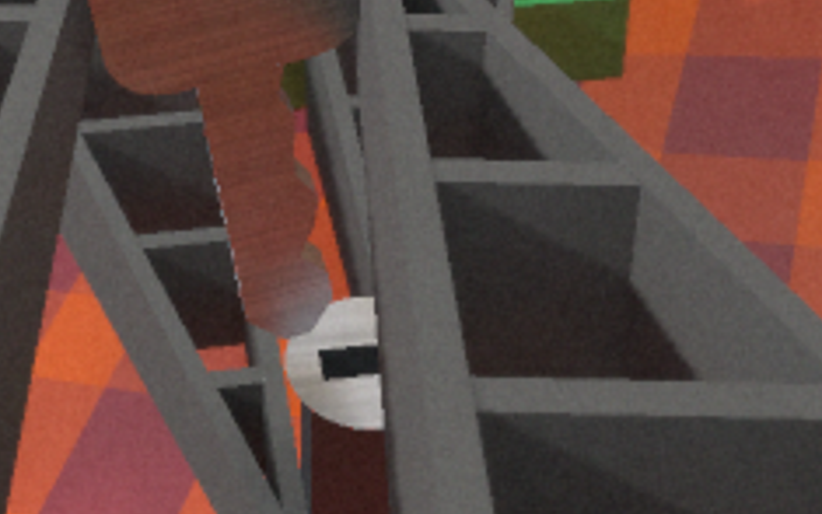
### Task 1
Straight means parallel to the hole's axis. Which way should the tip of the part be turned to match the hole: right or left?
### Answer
Left

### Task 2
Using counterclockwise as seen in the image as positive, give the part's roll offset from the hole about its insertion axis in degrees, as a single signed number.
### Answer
5

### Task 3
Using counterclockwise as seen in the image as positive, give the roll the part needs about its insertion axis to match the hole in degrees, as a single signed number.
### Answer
-5

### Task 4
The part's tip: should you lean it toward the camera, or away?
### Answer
toward

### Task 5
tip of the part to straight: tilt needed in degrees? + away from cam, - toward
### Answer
-2°

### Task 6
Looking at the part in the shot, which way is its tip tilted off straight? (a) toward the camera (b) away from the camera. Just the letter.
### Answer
b

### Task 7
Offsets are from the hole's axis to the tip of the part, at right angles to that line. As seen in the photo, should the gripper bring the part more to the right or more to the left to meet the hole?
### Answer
It should bring it more to the right.

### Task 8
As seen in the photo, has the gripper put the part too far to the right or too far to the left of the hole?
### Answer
It has put it too far to the left.

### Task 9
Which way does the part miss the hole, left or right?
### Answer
left
